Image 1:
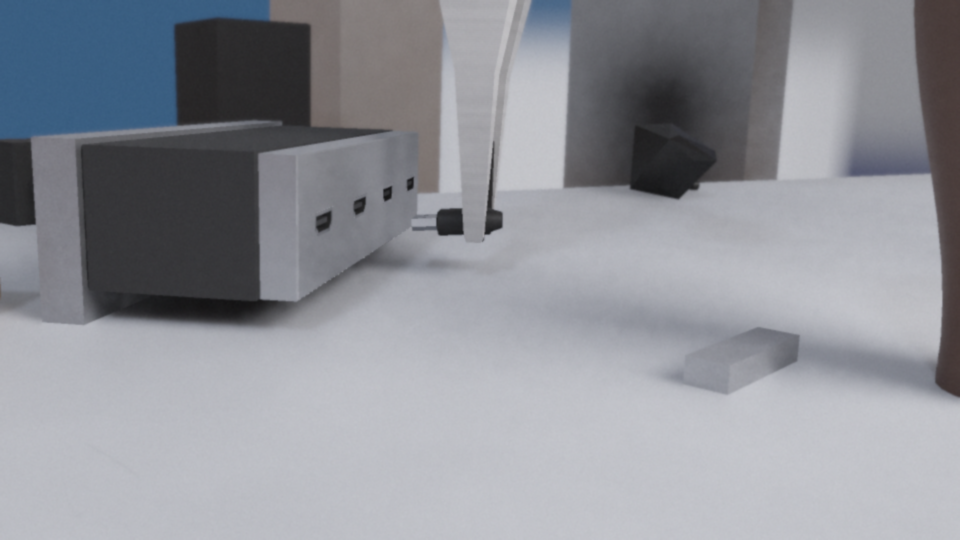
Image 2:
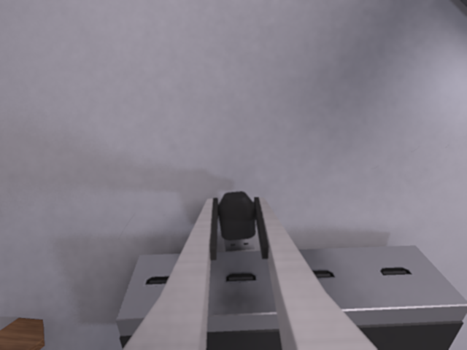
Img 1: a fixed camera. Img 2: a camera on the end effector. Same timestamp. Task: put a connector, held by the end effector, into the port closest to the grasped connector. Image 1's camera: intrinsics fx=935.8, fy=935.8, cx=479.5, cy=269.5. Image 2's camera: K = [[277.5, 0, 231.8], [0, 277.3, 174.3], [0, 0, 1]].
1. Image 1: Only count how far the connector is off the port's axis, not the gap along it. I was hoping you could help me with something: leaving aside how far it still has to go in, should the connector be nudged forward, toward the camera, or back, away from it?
forward

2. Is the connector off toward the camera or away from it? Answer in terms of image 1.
away

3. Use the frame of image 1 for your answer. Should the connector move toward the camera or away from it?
toward

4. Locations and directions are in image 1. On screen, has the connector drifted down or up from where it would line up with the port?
Down

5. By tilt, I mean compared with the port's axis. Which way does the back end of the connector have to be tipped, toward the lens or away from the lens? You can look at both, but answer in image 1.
Toward the lens

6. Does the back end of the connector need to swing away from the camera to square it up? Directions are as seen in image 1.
No

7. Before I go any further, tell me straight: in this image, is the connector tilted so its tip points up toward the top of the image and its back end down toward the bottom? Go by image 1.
No
